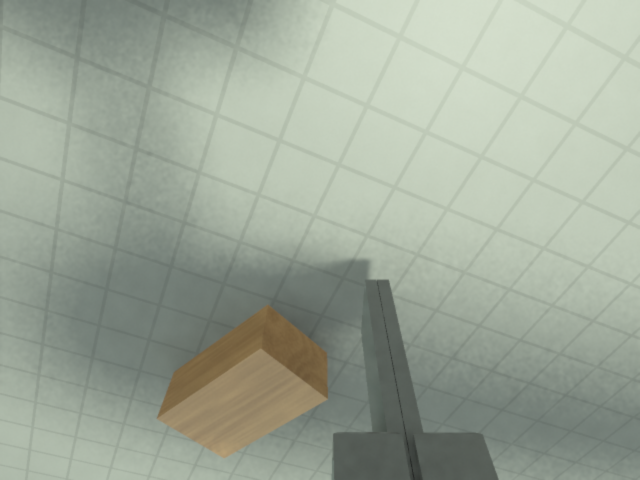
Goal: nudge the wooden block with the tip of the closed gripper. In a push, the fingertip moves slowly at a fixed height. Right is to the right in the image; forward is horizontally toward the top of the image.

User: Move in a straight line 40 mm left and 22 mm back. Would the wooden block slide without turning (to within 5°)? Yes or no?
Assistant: No

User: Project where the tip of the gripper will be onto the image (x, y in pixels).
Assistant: (254, 354)

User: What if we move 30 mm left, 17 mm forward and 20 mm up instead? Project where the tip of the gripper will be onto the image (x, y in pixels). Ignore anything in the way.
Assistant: (270, 304)

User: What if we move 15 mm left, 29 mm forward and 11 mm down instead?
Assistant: (328, 206)

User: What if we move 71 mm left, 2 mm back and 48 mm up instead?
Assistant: (79, 452)

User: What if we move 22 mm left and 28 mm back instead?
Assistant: (307, 365)
